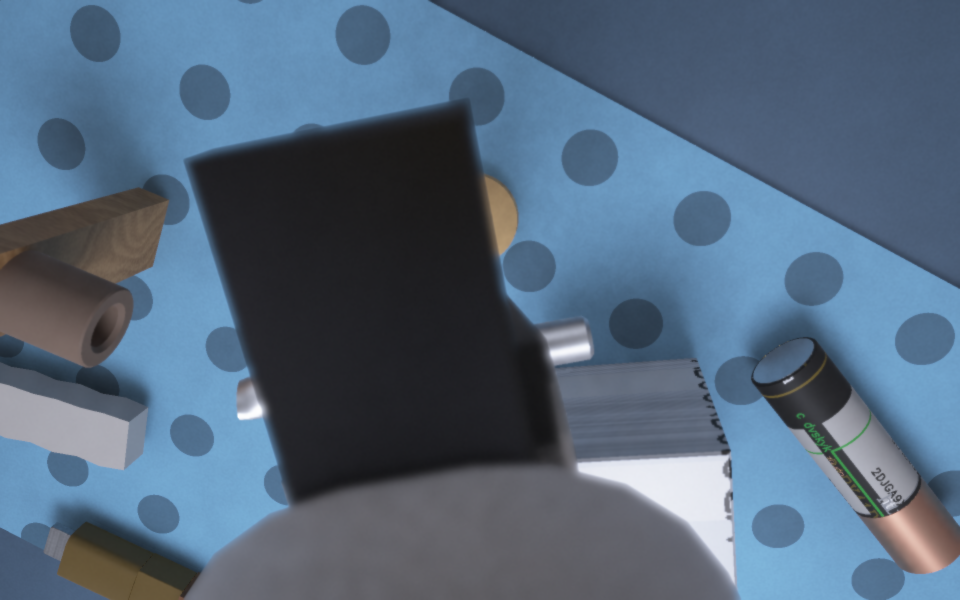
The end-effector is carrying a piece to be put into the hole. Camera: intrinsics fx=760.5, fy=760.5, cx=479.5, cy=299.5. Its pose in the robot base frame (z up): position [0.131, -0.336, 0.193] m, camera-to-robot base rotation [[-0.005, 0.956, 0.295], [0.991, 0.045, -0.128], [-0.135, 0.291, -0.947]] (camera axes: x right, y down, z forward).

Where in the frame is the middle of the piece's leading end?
[240, 399]

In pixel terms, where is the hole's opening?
[108, 328]

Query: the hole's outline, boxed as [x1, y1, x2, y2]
[93, 307, 122, 349]

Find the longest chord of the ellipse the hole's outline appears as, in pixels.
46

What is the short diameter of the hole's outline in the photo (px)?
20

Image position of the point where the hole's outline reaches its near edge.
[99, 324]

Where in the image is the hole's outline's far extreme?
[117, 332]

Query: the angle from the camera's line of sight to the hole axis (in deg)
66

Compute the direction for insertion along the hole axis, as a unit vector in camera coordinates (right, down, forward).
[-0.92, -0.38, 0.01]

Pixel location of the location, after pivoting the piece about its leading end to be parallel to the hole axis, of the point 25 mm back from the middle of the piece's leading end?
[354, 447]

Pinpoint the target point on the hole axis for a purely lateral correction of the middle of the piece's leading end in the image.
[250, 387]

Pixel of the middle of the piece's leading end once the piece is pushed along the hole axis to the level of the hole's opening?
[95, 338]

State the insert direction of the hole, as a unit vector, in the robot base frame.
[-0.36, -0.93, 0.00]

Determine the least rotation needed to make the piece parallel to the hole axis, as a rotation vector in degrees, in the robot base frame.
[8, -3, -32]

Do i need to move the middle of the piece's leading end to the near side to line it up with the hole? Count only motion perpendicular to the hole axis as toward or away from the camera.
No

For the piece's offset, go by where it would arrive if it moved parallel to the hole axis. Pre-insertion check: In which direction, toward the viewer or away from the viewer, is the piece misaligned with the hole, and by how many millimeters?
Toward the viewer, 3 mm

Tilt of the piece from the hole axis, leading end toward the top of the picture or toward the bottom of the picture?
Down

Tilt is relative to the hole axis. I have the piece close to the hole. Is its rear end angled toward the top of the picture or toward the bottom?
Top

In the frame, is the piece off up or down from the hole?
down

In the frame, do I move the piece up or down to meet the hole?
up

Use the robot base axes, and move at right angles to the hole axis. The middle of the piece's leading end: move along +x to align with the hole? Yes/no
No

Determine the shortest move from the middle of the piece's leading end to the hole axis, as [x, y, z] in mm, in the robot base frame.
[-0.9, 0.3, -4.0]

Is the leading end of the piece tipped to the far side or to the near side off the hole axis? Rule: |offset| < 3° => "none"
Far side

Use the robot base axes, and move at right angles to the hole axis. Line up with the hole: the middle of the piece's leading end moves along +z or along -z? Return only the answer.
-z

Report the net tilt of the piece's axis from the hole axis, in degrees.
33
